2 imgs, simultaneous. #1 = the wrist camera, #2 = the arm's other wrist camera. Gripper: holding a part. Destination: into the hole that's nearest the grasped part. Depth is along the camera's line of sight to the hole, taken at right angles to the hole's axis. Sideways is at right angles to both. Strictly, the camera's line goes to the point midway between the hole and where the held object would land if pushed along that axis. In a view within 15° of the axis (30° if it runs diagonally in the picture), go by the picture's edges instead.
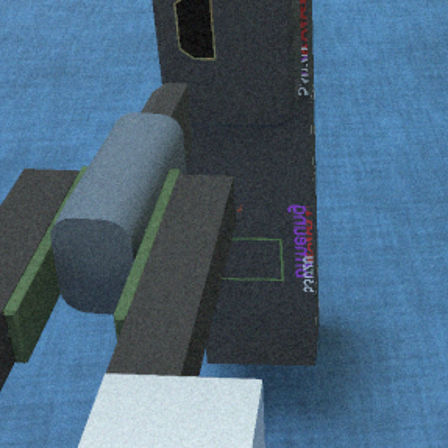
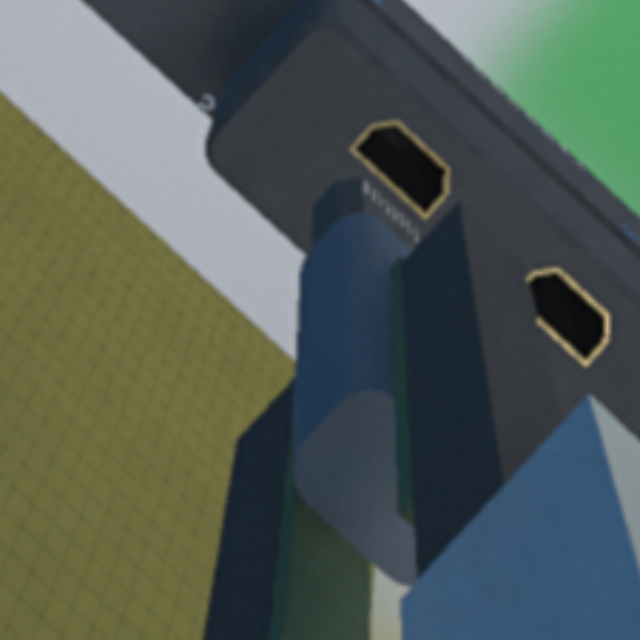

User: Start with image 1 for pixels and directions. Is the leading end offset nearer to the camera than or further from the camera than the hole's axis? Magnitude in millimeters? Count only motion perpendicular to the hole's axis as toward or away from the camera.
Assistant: Further, 6.7 mm
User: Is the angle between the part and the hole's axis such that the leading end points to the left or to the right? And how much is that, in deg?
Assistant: Right, 2°
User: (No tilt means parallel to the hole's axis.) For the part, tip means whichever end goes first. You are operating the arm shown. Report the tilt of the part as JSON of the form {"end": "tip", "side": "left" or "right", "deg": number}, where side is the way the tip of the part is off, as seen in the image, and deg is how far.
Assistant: {"end": "tip", "side": "right", "deg": 2}
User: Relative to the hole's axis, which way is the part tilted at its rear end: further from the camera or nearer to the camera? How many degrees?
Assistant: Nearer, 1°
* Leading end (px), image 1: [172, 116]
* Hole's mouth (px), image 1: [194, 26]
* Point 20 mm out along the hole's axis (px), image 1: [176, 66]
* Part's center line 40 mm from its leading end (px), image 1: [112, 233]
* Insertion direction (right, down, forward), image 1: [0.02, -0.49, 0.87]
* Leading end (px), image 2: [371, 222]
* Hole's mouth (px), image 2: [405, 164]
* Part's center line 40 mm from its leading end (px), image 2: [387, 424]
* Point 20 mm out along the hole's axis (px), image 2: [409, 228]
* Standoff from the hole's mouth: 27.8 mm
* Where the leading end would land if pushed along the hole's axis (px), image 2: [371, 133]
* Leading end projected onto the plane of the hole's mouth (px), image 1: [198, 55]
